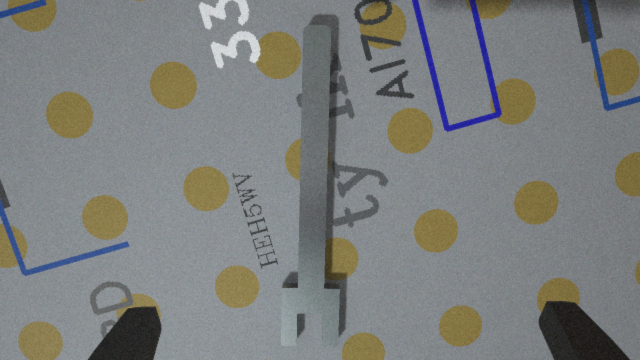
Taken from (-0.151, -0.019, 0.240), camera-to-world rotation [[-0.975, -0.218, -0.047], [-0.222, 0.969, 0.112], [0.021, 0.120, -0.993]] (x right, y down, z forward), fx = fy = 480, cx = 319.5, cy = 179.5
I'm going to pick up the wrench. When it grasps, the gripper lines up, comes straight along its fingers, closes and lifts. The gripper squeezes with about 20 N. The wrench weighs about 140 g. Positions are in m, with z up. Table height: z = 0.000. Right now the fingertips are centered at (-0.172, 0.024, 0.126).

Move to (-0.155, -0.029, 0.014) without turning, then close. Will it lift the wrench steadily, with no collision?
No.

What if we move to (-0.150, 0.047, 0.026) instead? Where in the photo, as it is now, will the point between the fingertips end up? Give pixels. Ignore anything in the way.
(275, 264)

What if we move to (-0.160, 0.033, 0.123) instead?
(299, 332)

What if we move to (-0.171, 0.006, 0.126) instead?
(366, 243)

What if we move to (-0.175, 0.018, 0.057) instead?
(349, 229)

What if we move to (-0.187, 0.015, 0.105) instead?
(404, 263)

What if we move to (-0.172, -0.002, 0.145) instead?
(389, 225)
